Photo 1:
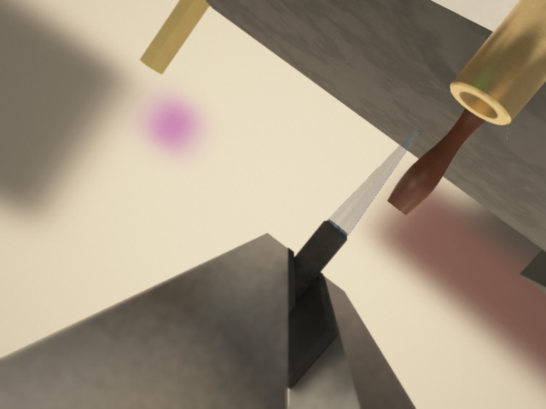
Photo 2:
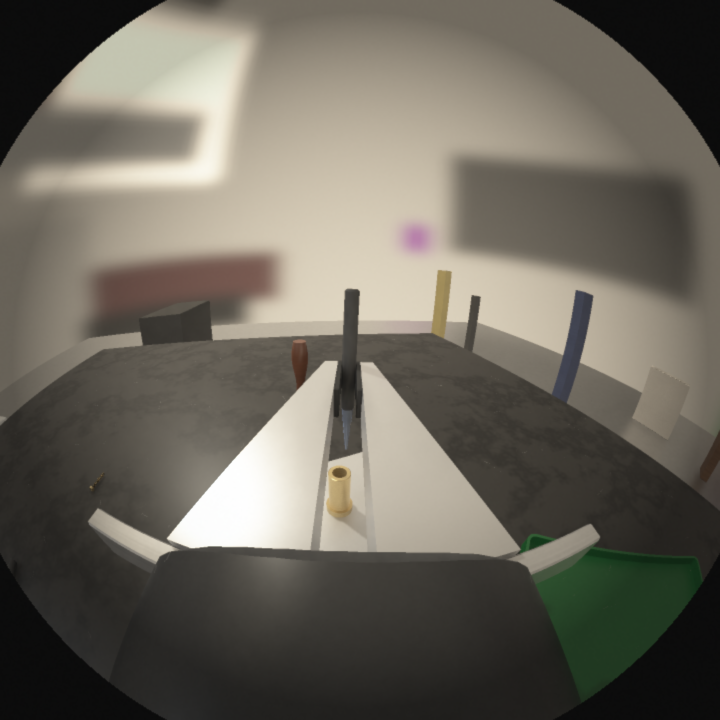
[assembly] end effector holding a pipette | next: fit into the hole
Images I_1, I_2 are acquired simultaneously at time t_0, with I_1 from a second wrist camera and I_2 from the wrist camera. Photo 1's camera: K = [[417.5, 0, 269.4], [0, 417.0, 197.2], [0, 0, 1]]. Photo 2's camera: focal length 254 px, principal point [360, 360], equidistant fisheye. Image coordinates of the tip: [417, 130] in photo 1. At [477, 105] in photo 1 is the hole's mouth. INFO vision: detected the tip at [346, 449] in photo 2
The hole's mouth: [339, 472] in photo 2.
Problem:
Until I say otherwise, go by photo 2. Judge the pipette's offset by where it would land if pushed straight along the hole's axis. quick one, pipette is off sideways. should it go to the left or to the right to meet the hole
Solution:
to the left
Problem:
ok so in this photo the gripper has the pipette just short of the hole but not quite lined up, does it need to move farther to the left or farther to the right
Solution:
farther to the left
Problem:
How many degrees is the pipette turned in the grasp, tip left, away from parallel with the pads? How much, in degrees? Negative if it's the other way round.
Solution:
-0.1
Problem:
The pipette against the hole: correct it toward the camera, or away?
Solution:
toward the camera
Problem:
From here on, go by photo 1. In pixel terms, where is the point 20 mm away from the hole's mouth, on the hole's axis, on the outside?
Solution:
[415, 180]
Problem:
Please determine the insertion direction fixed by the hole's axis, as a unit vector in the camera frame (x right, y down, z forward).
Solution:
[0.61, -0.78, -0.15]
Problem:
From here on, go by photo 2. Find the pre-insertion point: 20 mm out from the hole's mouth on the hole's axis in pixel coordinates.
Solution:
[339, 448]
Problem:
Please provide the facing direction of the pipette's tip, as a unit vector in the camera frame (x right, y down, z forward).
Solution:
[-0.05, 0.94, 0.32]
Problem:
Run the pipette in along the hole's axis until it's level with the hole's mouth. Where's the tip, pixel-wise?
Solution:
[345, 459]
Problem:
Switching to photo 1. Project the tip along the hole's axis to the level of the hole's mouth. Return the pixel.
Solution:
[443, 99]
